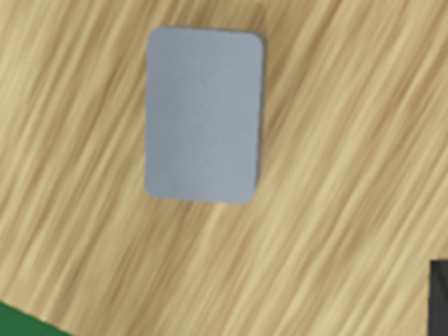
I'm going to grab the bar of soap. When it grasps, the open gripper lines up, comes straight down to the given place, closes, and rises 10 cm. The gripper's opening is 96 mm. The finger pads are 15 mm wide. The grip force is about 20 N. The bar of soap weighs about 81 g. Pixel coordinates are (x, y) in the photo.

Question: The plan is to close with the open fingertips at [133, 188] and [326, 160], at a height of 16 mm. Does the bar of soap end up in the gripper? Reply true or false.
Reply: true
